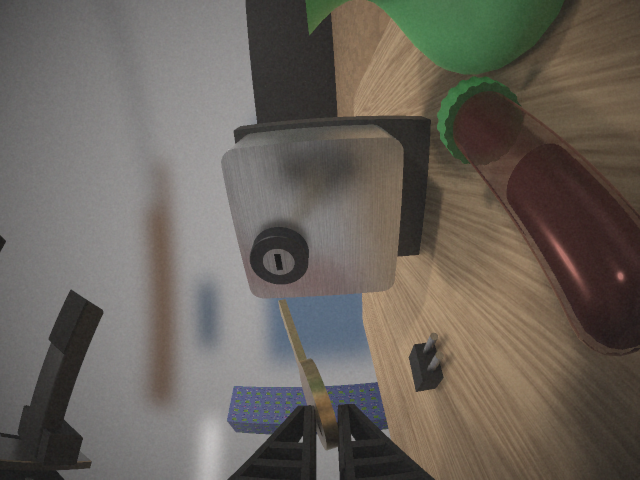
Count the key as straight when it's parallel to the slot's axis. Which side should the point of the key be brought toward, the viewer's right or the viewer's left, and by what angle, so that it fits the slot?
The viewer's right, 17°
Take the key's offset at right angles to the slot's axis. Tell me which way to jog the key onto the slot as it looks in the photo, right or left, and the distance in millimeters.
Left, 4 millimeters
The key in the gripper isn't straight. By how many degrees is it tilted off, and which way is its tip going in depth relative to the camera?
4°, tip away from the camera
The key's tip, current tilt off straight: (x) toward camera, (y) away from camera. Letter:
y
